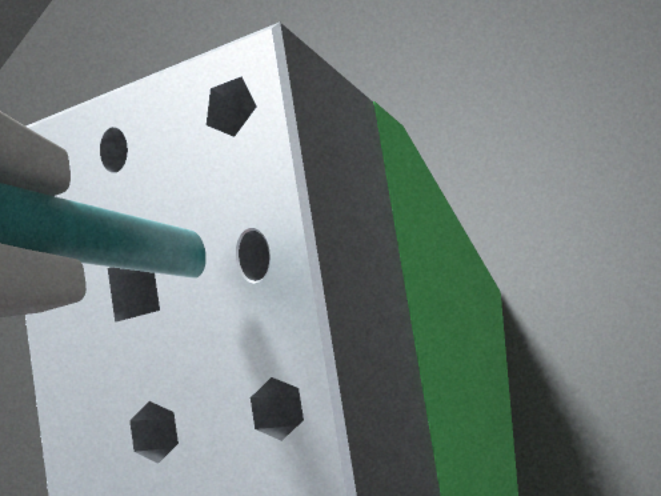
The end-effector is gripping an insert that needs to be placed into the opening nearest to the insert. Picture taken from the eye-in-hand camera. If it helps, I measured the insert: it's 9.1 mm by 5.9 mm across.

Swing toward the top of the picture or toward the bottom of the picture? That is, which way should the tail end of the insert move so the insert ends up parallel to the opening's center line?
Up
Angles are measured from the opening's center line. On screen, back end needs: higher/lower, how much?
Higher, 2°
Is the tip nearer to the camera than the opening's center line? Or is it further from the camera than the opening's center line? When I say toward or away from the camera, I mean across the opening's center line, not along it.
Further
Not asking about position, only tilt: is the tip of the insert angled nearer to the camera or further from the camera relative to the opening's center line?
Further
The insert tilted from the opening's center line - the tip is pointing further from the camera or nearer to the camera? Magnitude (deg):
Further, 7°
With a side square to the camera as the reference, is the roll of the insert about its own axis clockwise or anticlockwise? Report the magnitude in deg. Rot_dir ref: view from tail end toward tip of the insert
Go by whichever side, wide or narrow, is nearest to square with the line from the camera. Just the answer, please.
Anticlockwise, 23°
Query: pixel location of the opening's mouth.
(252,255)
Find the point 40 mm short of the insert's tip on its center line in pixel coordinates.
(56,228)
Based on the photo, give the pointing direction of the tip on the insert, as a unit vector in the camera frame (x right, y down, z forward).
[0.33, -0.05, 0.94]
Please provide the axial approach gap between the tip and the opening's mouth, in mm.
10 mm
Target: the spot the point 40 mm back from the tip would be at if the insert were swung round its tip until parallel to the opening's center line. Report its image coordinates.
(33,212)
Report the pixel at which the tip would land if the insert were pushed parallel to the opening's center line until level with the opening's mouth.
(220,261)
